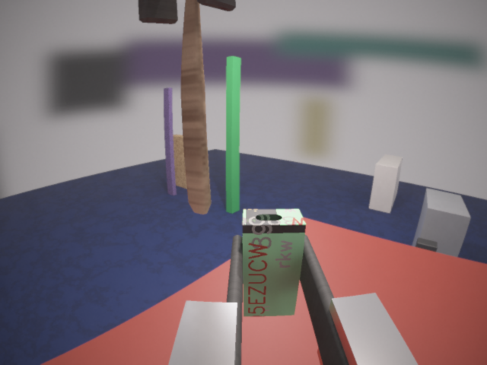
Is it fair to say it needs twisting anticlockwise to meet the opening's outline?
Yes

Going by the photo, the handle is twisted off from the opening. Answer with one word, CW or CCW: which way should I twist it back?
CCW

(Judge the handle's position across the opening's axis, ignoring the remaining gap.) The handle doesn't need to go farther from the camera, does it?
Yes, it does.

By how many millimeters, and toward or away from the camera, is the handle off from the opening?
6.2 mm toward the camera.

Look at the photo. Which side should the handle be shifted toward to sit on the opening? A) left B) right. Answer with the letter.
B

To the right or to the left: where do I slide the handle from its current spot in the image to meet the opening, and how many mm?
To the right, 27.9 mm
